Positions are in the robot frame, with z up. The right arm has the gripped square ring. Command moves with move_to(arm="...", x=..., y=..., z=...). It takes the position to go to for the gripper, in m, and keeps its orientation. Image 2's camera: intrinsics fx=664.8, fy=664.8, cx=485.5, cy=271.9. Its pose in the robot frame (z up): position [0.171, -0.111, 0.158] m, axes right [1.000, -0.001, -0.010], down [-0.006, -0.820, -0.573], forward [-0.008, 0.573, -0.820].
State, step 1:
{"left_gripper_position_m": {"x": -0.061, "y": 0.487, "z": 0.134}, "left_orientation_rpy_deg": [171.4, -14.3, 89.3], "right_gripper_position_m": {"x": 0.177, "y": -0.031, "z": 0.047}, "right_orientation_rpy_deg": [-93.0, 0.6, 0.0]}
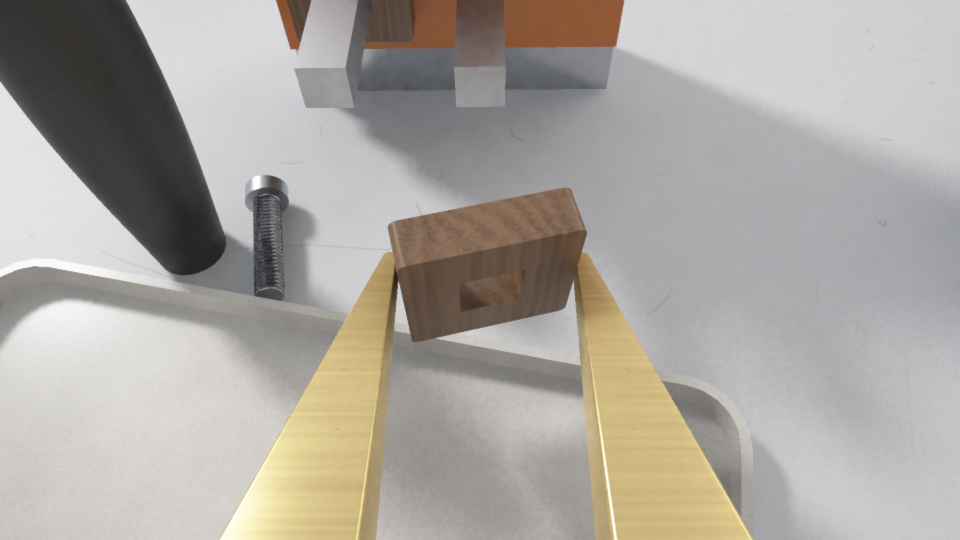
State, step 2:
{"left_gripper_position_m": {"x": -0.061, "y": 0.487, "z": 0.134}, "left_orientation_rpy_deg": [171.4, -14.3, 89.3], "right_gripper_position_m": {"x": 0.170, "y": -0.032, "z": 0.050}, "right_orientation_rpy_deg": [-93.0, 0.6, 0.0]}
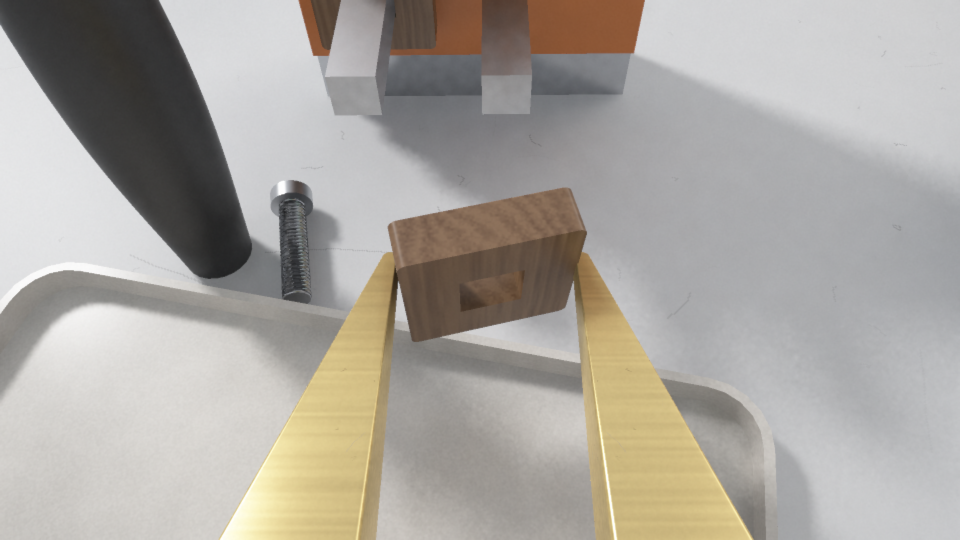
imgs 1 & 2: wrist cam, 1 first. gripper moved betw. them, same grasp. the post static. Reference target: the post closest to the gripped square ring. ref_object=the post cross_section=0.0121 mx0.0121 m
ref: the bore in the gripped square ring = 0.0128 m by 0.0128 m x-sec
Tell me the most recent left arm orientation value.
[171.4, -14.3, 89.3]
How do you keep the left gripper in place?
move_to(arm="left", x=-0.061, y=0.487, z=0.134)
